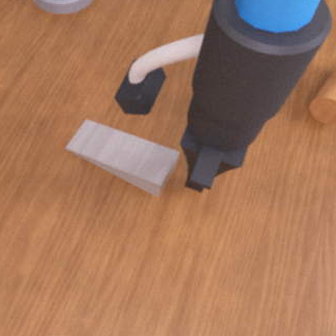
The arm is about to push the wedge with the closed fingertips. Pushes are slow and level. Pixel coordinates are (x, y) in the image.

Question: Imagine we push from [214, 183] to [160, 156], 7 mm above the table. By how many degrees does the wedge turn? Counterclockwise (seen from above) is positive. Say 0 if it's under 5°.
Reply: 11
